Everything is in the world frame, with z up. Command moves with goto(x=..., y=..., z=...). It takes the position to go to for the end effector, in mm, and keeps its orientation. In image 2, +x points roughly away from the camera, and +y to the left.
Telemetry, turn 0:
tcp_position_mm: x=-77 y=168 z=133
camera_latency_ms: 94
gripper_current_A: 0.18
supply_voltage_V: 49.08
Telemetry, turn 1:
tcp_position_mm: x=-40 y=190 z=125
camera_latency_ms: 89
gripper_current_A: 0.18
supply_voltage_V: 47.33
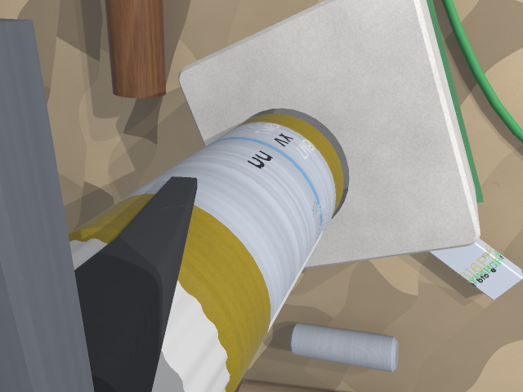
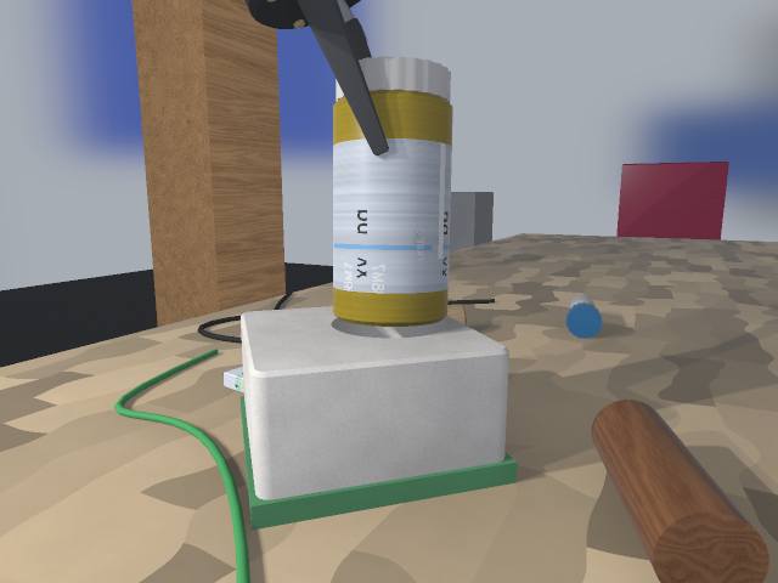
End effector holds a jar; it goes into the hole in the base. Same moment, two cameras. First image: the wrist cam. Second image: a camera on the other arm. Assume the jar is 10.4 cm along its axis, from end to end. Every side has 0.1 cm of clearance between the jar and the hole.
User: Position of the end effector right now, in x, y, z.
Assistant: x=-40 y=190 z=125
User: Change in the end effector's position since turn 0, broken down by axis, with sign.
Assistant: x=37 y=22 z=-8
